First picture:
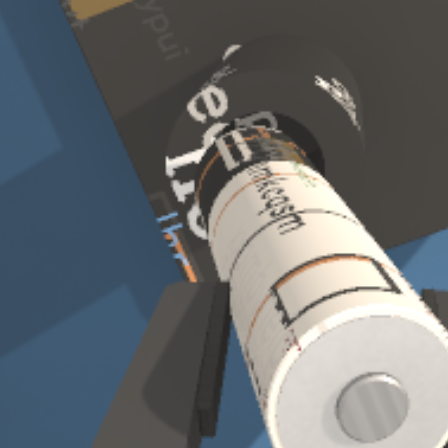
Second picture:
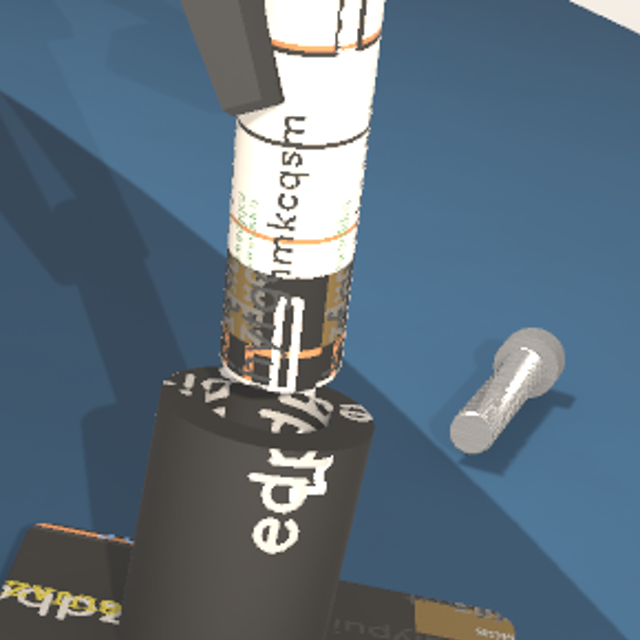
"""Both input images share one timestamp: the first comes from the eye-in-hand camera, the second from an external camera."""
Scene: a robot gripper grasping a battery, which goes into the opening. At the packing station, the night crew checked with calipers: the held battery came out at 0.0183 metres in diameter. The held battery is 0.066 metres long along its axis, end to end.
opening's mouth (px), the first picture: (265, 169)
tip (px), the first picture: (252, 182)
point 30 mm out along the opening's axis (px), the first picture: (245, 234)
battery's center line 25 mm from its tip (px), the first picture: (283, 239)
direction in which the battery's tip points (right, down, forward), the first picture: [-0.25, -0.25, 0.94]
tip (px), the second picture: (280, 360)
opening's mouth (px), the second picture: (267, 406)
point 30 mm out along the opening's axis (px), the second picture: (306, 217)
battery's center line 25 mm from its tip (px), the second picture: (294, 213)
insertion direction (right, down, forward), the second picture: [-0.14, 0.89, 0.43]
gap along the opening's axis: 7.3 mm
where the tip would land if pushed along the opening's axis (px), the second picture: (271, 404)
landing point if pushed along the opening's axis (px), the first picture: (257, 169)

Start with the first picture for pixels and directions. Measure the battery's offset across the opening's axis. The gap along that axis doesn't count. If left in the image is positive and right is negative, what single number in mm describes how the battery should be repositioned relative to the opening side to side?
-1.3 mm

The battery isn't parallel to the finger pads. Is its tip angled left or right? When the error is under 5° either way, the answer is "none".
left

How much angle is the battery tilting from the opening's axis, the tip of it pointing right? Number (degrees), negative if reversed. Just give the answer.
-14

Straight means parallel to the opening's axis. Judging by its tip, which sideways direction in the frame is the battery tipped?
Left

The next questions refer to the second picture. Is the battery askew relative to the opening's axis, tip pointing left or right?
right

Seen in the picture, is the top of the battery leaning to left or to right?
left
